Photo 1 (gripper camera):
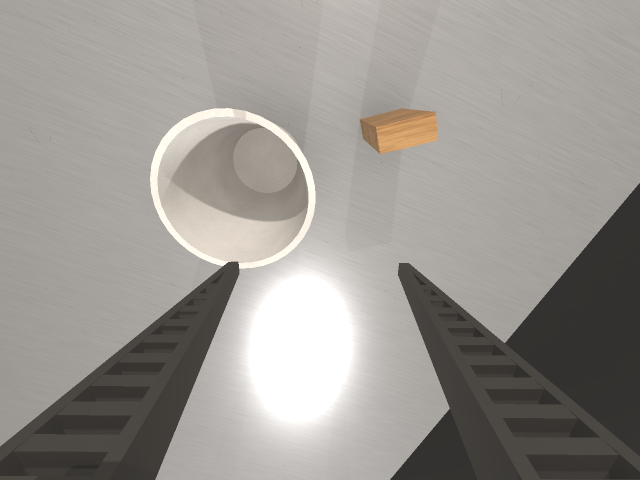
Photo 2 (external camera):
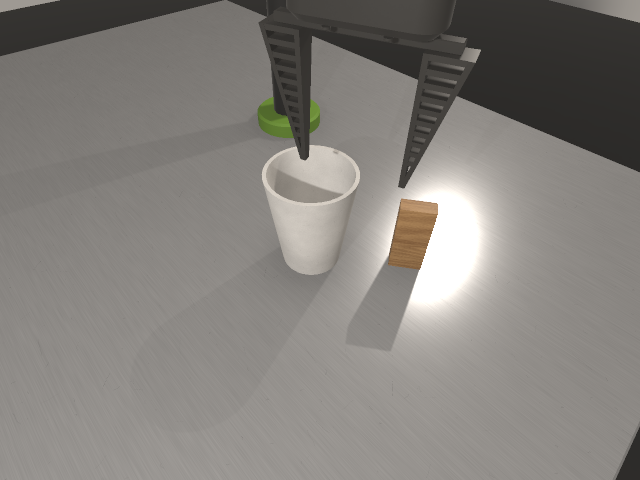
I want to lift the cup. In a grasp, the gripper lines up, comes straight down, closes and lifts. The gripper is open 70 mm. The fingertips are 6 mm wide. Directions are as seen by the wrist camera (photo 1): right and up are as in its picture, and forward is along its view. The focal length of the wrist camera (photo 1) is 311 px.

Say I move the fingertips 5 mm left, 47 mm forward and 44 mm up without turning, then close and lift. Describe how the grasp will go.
It's held firmly, and lifts cleanly.

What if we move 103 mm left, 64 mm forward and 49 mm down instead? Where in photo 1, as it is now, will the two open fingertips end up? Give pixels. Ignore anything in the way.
(104, 335) and (213, 335)

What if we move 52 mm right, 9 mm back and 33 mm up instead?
(359, 189) and (529, 190)

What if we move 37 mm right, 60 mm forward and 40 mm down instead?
(321, 322) and (432, 323)

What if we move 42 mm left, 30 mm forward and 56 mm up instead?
(174, 157) and (305, 158)

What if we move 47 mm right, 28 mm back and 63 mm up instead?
(352, 93) and (552, 95)

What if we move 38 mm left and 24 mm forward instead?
(177, 263) and (312, 264)

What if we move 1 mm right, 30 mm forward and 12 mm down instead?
(255, 285) and (386, 286)

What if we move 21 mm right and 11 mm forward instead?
(290, 265) and (437, 266)
